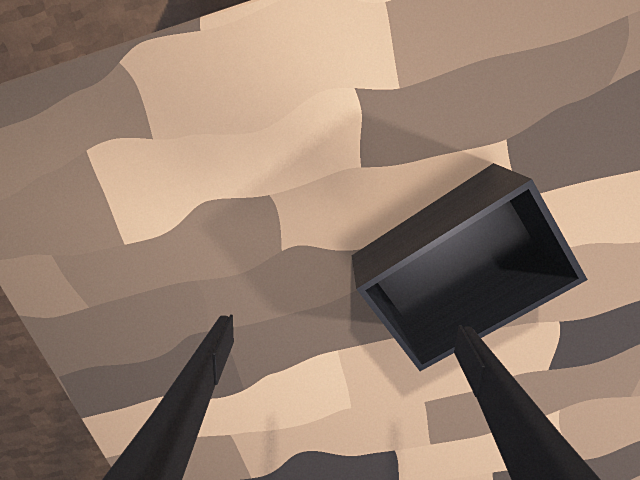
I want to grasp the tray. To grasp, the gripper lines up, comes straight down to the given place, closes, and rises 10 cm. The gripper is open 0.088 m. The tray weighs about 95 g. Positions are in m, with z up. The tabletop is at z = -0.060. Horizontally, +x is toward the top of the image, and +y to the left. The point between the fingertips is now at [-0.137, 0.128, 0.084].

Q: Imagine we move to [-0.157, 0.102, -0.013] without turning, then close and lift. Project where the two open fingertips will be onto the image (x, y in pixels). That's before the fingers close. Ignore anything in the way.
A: [310, 271] and [448, 277]

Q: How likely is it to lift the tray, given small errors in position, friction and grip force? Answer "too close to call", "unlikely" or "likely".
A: likely

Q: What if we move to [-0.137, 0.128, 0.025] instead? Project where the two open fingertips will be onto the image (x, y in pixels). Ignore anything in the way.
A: [258, 267] and [422, 274]

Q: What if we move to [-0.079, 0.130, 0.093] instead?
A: [208, 190] and [480, 201]

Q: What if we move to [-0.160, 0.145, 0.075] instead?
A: [204, 360] and [405, 369]

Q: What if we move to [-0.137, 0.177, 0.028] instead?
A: [166, 269] and [332, 276]

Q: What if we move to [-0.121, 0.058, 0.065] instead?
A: [405, 273] and [614, 282]

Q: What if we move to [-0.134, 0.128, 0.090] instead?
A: [228, 329] and [462, 340]

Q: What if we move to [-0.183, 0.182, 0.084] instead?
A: [118, 416] and [318, 425]

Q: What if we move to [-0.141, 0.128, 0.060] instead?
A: [245, 305] and [439, 314]
